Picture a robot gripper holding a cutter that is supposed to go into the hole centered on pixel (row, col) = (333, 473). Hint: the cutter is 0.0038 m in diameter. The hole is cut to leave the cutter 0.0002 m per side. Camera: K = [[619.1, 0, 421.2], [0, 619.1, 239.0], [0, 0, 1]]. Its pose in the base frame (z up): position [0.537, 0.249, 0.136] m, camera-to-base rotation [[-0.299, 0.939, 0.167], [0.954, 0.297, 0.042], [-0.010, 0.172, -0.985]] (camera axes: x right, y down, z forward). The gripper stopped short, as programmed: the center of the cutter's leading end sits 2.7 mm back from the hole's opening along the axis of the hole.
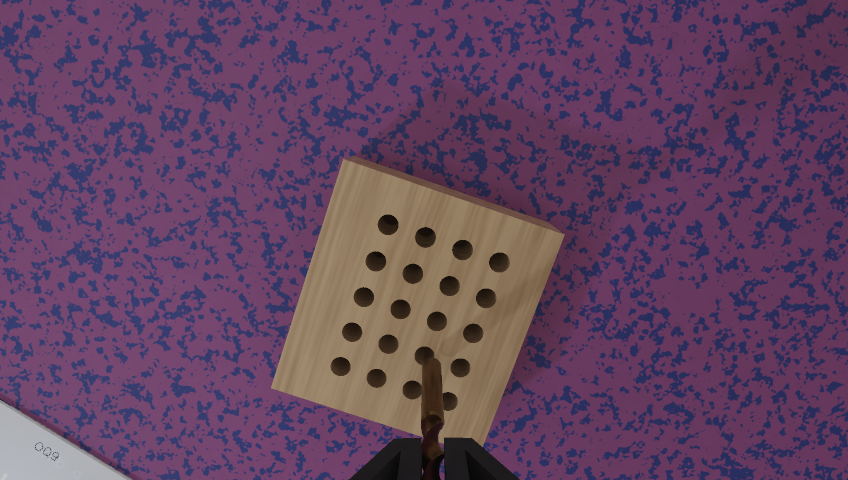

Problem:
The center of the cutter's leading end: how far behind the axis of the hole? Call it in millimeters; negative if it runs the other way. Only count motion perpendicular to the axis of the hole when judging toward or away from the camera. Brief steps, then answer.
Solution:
Leading end at [431, 366], hole at [473, 333]
Gap along the axis ≈ 2.7 mm
Pushed straight in, it lands at [431, 361]
Its miss has a component of 23.1 px away from the viewer
Scale that way ≈ 4.74 px/mm
Offset = 23.1 / 4.74 = 4.9 mm
Answer: 4.9
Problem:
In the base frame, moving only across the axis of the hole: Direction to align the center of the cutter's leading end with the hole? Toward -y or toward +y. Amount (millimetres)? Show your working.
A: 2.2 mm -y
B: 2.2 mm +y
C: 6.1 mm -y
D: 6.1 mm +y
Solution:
Move to the right ≈ 8.9 mm, along [-0.41, 0.91, 0.00]
Move away from the viewer ≈ -4.9 mm, along [0.91, 0.41, 0.00]
y: 8.9 × 0.91 + -4.9 × 0.41 = 6.1 mm
Answer: D
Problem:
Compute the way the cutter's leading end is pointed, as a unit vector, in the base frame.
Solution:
[0.00, 0.00, -1.00]
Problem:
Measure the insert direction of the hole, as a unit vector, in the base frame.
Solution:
[0.00, 0.00, -1.00]
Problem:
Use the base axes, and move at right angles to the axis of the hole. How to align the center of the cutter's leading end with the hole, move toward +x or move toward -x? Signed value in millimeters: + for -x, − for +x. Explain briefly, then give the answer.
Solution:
Move to the right ≈ 8.9 mm, along [-0.41, 0.91, 0.00]
Move away from the viewer ≈ -4.9 mm, along [0.91, 0.41, 0.00]
x: 8.9 × -0.41 + -4.9 × 0.91 = -8.1 mm
Answer: 8.1
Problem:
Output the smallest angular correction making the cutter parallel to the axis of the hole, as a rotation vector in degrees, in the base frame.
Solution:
[0, 0, 0]
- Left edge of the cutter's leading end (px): [422, 367]
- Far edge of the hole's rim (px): [474, 343]
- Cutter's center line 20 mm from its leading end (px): [432, 410]
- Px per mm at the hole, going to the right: 5.0
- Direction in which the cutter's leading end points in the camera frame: [0.01, -0.17, 0.99]
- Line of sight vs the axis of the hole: 19 deg
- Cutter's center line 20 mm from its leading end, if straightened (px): [432, 410]
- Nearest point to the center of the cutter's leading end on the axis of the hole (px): [474, 337]
